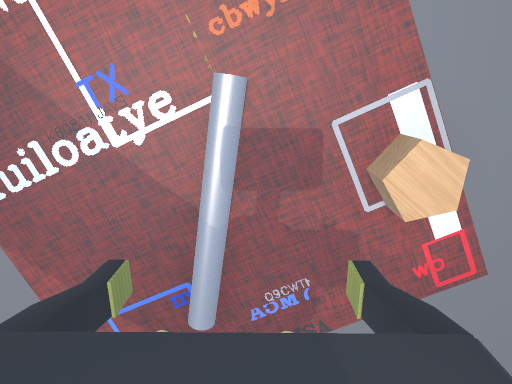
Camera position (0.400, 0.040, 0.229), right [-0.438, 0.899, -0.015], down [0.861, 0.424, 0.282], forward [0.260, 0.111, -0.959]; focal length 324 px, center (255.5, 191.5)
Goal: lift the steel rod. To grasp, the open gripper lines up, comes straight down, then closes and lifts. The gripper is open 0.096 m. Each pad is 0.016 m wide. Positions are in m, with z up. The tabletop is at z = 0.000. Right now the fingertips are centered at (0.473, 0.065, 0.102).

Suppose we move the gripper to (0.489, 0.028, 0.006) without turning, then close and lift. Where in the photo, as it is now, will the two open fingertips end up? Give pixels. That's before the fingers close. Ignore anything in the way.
(126, 203) and (257, 203)

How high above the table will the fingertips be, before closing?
0.006 m

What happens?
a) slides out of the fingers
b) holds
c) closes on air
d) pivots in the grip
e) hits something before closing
b

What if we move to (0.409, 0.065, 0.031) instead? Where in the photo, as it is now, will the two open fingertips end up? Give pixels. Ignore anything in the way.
(211, 130) and (371, 129)

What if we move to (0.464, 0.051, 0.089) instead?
(119, 234) and (322, 234)

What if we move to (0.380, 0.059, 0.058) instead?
(215, 75) and (409, 74)

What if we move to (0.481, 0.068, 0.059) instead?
(158, 250) and (324, 250)

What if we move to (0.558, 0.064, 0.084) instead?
(90, 378) and (259, 379)

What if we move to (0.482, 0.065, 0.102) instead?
(124, 292) and (336, 292)

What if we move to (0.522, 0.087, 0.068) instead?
(159, 324) and (321, 325)
